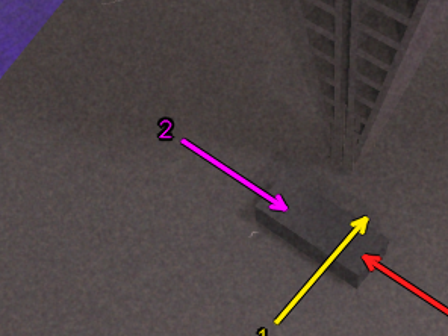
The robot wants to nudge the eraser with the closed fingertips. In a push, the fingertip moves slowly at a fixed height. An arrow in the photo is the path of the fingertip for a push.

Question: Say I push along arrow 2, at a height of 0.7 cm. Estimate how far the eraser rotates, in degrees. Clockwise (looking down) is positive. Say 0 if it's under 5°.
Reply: 0

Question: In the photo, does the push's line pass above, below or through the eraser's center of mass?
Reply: Through it

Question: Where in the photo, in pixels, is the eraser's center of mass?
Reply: [320, 229]

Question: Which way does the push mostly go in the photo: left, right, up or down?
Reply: right
